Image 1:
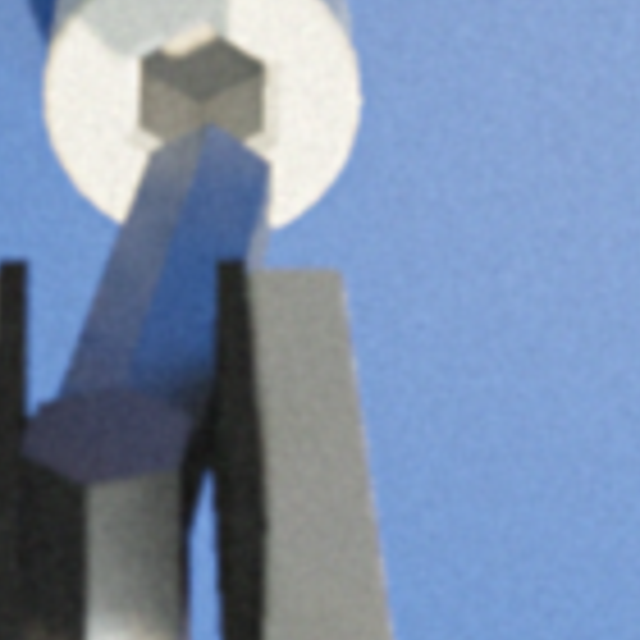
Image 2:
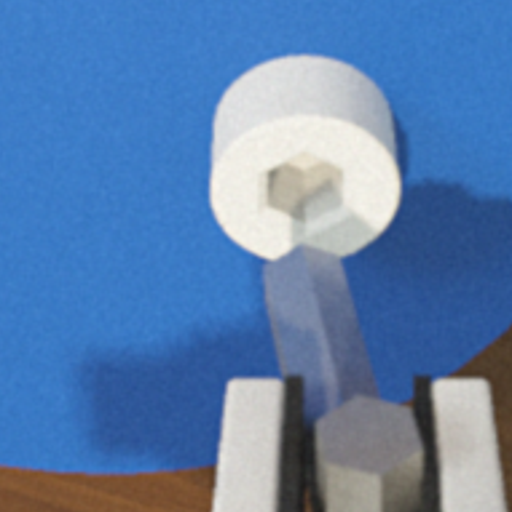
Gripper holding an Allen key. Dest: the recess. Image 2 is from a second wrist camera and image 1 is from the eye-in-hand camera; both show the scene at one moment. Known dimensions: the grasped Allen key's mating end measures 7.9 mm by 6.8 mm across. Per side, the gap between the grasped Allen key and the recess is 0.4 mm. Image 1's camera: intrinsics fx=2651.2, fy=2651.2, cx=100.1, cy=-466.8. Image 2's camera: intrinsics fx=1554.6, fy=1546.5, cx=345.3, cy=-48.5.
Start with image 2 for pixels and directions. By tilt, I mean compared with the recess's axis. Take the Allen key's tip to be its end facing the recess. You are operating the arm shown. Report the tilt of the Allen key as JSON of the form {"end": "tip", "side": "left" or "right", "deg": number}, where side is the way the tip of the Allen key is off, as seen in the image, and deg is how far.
{"end": "tip", "side": "left", "deg": 8.3}
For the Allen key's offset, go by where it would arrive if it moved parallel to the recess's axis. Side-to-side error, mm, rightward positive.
-0.6 mm
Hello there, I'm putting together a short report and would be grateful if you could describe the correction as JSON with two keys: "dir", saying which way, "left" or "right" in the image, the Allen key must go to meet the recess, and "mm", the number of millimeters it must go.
{"dir": "right", "mm": 0.6}
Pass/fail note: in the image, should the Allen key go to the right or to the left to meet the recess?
To the right
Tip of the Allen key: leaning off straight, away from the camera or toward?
Away
